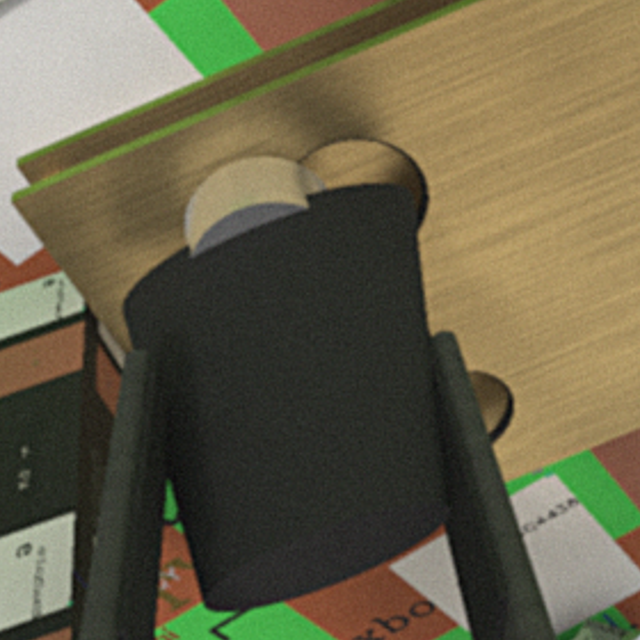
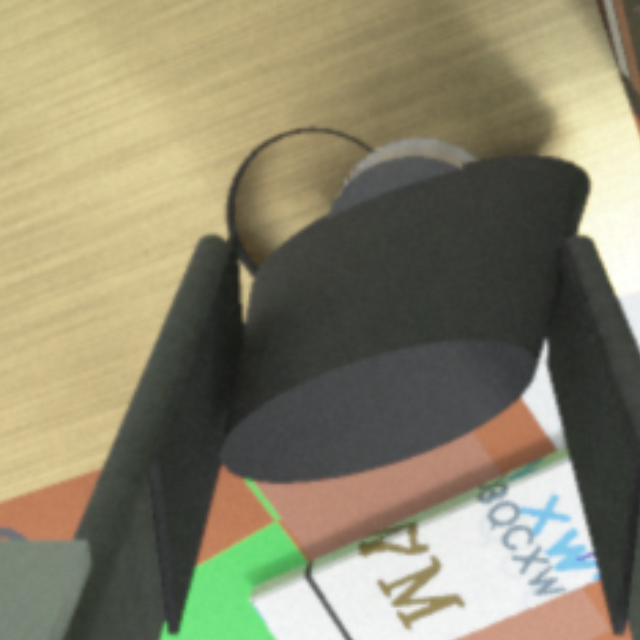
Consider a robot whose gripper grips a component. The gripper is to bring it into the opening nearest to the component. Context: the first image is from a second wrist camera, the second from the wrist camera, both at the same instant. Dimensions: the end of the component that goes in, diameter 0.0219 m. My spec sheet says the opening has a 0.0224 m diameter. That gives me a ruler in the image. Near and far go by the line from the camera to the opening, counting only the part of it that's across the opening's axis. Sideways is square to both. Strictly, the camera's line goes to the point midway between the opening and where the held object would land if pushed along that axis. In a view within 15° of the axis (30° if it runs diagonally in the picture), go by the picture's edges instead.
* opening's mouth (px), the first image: (351, 208)
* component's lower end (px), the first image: (260, 217)
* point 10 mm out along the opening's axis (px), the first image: (364, 247)
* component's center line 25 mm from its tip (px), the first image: (281, 328)
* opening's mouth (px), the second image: (316, 219)
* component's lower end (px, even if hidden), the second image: (420, 221)
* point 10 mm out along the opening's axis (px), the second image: (303, 239)
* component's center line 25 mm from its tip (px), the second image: (406, 278)
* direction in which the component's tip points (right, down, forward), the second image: [0.08, -0.35, 0.94]
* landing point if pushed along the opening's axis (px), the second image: (420, 220)
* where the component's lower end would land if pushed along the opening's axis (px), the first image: (260, 217)
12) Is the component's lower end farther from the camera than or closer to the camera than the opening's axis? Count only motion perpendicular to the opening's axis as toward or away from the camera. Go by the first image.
closer
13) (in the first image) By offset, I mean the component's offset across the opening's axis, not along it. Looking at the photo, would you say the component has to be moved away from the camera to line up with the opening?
Yes
